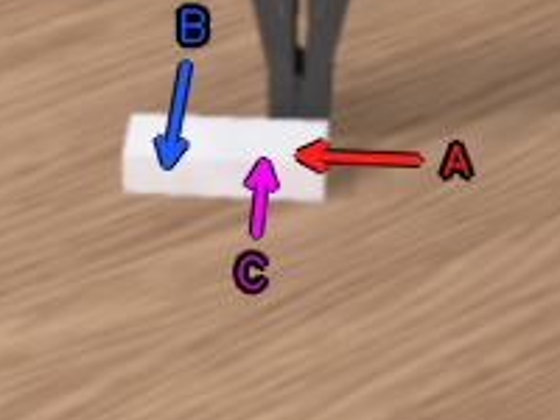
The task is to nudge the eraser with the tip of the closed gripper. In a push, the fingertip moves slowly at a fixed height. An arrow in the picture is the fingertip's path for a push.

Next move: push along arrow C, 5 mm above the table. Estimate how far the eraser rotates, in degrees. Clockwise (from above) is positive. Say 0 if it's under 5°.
-29

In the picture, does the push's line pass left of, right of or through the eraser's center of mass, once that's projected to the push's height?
Right of it

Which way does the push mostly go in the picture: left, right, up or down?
up

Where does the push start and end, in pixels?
From [255, 233] to [263, 163]
